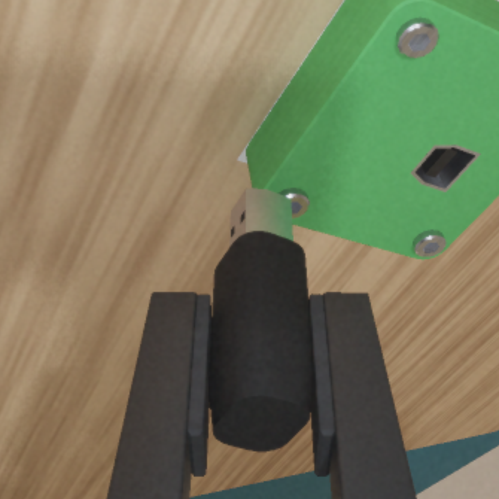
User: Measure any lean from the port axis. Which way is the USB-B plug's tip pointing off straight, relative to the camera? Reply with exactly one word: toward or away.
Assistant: away
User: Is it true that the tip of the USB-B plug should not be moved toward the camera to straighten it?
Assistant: No
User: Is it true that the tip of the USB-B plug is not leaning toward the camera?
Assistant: Yes
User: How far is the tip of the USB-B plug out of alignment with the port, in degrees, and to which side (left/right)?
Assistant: 6.6 degrees, right
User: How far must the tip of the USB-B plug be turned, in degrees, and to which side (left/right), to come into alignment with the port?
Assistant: 6.6 degrees, left
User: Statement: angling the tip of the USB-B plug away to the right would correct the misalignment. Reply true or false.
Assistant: false
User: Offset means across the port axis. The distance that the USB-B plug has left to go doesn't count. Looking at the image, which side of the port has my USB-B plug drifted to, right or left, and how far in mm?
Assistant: Left, 30.5 mm
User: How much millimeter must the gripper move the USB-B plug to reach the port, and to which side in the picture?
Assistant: 30.5 mm to the right
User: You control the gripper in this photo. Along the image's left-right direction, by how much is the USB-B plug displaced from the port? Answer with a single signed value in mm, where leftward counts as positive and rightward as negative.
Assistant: +30.5 mm
